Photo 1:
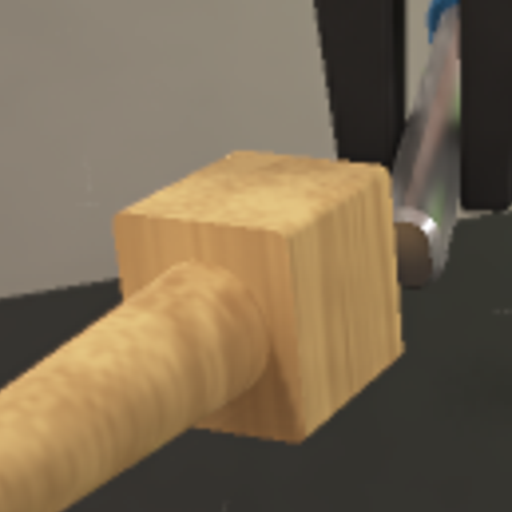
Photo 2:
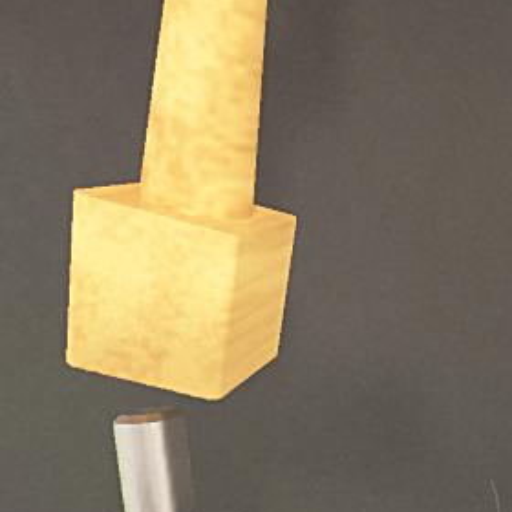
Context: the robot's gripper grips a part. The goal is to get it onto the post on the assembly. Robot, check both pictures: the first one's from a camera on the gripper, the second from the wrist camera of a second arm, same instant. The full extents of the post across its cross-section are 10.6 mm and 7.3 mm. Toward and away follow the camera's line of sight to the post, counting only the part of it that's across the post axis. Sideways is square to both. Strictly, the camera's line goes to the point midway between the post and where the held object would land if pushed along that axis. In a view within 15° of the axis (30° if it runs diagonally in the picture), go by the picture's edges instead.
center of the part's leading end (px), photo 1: (318, 254)
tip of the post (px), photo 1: (407, 254)
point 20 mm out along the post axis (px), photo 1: (378, 359)
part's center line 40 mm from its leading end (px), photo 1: (81, 417)
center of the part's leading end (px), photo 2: (182, 359)
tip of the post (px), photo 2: (148, 410)
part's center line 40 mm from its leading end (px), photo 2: (214, 38)
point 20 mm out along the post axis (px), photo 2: (130, 265)
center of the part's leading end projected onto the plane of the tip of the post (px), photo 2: (188, 414)
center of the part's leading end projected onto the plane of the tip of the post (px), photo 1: (331, 219)

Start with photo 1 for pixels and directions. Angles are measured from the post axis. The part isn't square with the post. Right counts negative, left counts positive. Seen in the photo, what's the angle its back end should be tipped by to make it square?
-19.6°

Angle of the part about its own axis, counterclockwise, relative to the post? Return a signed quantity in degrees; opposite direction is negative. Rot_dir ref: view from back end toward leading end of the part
0.0

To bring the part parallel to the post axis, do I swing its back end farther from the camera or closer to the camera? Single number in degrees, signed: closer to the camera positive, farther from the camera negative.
-4.0

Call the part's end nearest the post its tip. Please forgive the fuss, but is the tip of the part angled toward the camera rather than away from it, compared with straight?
No

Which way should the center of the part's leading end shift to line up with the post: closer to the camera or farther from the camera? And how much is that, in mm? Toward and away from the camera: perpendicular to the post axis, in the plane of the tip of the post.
farther, 1.4 mm

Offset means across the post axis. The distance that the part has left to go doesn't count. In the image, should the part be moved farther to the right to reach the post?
Yes

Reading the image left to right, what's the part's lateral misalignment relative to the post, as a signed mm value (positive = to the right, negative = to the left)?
-8.8 mm

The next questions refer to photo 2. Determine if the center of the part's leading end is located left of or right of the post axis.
right

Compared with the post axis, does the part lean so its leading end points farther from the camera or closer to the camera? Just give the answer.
farther

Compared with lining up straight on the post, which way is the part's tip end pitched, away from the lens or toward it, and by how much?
Away from the lens, 17.5°
